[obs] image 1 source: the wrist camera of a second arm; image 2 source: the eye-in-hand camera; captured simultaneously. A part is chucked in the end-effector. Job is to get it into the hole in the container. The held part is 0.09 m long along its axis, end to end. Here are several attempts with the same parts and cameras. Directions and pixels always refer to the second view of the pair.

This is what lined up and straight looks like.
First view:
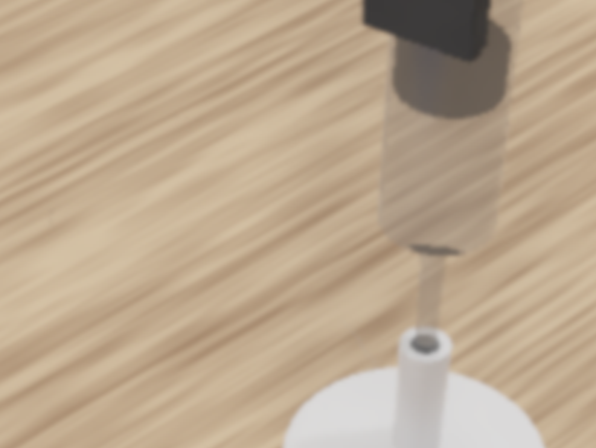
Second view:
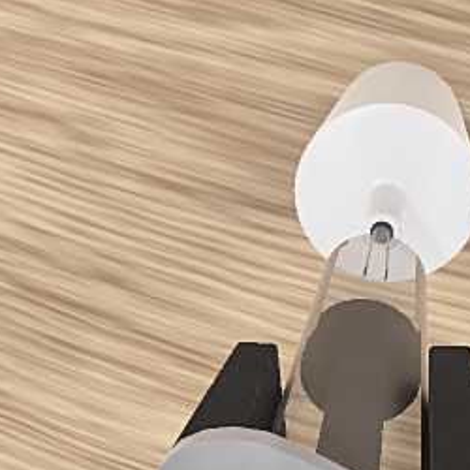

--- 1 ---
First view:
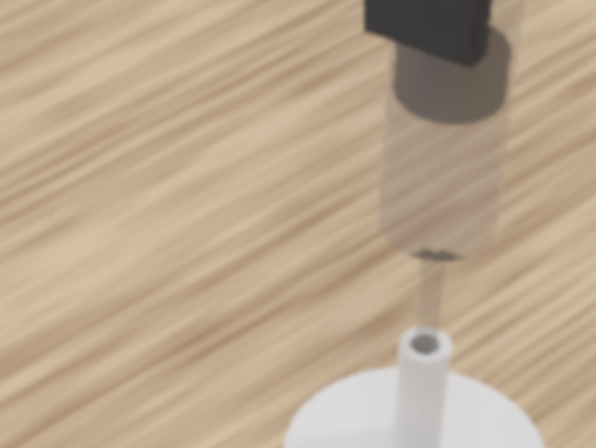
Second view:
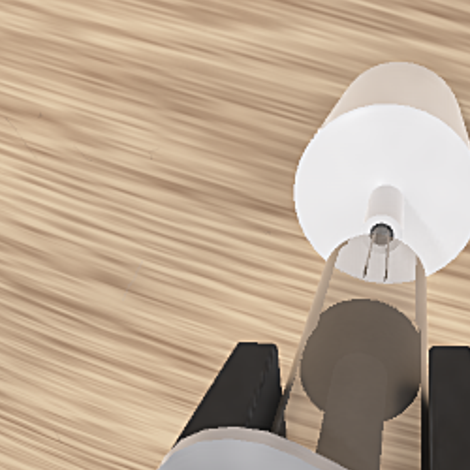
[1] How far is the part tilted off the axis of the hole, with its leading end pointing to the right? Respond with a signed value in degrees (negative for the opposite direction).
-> 0

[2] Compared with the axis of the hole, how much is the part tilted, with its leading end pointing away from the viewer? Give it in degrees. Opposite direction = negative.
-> 0

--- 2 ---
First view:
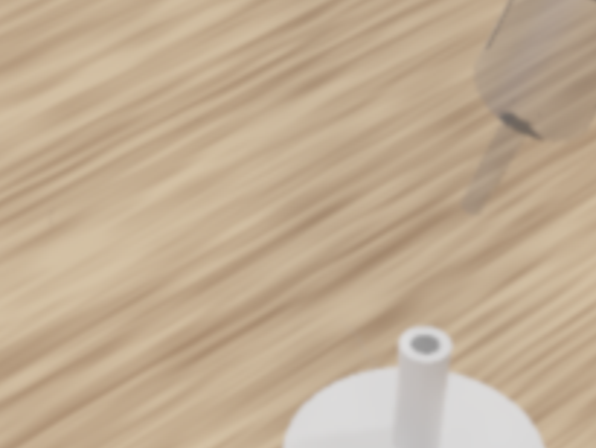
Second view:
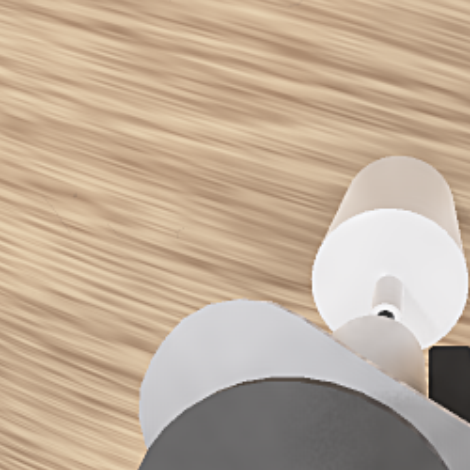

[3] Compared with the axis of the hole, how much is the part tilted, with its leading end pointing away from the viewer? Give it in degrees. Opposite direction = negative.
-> 18

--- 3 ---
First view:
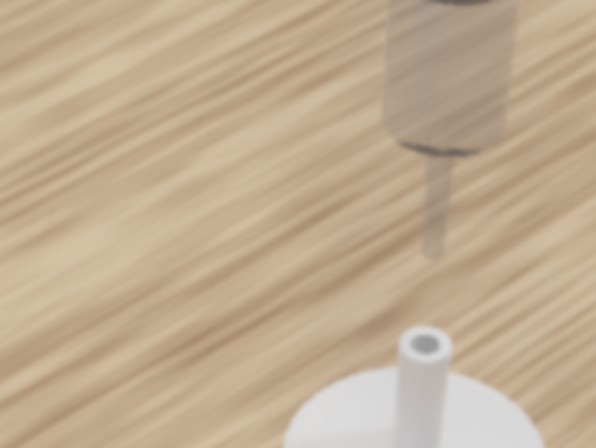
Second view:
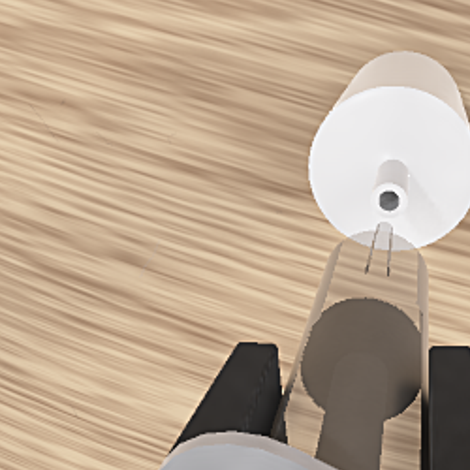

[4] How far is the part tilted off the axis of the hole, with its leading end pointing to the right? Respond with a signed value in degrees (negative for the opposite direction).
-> 0

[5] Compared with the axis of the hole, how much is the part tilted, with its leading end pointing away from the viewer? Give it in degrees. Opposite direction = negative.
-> -1

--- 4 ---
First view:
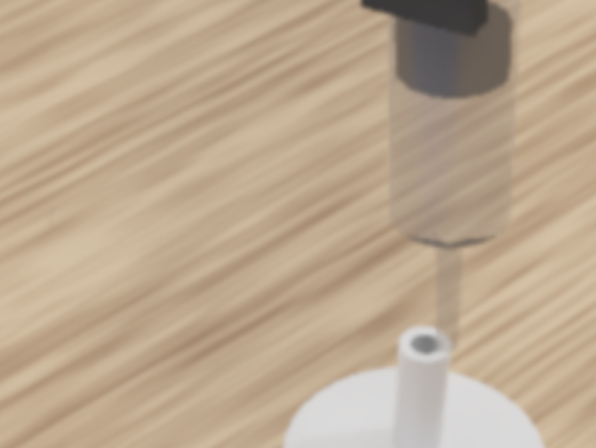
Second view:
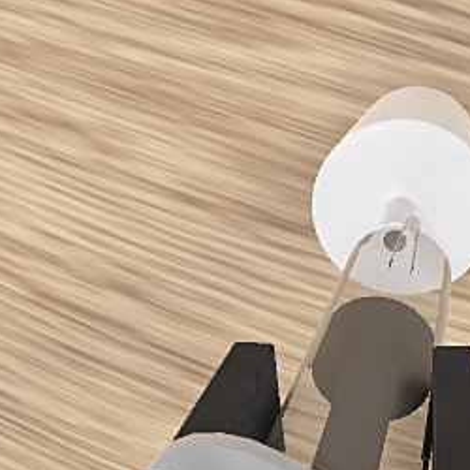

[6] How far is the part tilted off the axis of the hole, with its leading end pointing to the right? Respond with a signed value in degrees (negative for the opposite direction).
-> 2

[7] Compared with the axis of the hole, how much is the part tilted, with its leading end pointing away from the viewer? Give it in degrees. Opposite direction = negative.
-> -6

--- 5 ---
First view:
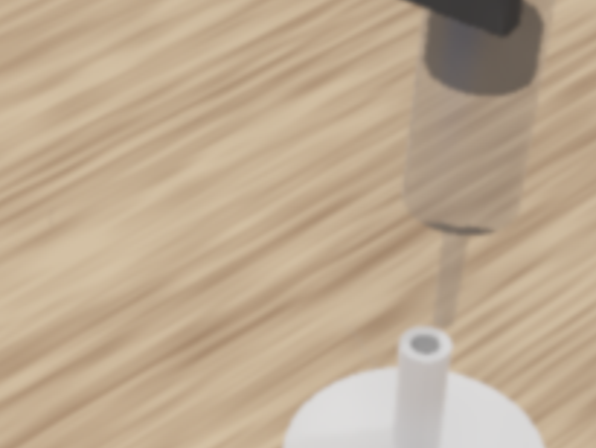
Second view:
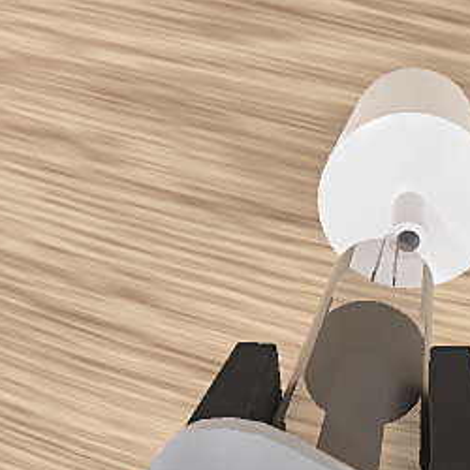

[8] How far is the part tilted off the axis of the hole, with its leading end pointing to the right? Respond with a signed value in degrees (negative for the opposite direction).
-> 2

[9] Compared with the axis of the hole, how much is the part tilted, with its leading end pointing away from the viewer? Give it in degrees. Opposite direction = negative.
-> 1
